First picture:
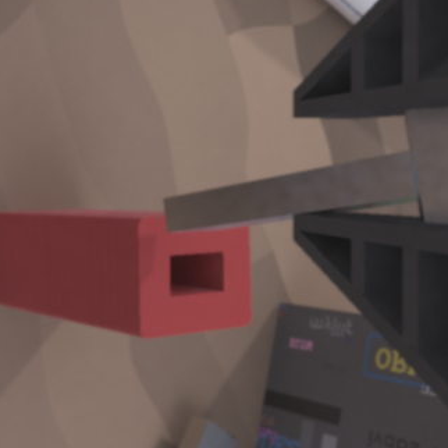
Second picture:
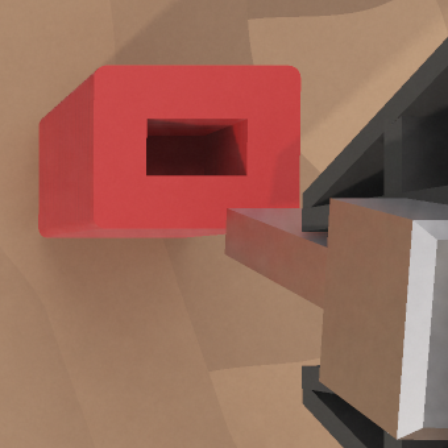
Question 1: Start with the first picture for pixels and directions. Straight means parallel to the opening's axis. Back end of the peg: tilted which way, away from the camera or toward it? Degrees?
Away from the camera, 2°
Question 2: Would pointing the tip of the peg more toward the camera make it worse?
Yes
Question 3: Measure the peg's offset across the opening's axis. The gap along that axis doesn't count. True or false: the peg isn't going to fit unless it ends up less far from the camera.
False
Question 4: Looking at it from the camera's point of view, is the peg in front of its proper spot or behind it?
front
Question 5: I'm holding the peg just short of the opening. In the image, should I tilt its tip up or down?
Up
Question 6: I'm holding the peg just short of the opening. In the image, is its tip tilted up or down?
Down
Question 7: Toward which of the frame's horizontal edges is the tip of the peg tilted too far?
Toward the bottom edge
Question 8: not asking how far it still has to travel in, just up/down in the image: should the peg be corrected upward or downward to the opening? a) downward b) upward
a
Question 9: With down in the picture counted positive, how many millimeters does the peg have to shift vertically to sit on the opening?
8 mm
